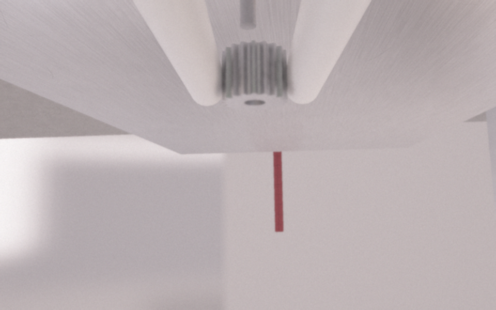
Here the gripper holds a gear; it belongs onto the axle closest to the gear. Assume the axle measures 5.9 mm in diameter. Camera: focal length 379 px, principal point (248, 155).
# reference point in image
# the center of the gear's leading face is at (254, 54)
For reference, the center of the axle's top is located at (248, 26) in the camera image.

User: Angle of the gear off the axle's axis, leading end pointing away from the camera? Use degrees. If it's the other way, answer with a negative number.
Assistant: 0
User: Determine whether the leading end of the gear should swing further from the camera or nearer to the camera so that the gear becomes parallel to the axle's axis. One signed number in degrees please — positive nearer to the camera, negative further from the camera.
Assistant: 0
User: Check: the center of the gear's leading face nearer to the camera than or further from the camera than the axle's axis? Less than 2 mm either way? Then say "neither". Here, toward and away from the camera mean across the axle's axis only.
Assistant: Further
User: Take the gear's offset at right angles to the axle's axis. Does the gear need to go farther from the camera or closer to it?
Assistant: Closer to the camera, by 3.5 mm.
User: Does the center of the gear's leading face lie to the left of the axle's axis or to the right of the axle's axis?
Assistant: Right
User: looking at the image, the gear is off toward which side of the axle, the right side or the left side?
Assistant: the right side
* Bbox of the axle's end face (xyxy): [240, 22, 256, 29]
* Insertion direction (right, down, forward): [-0.01, -0.99, 0.12]
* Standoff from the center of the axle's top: 9.1 mm
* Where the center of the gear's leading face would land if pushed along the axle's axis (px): (253, 30)
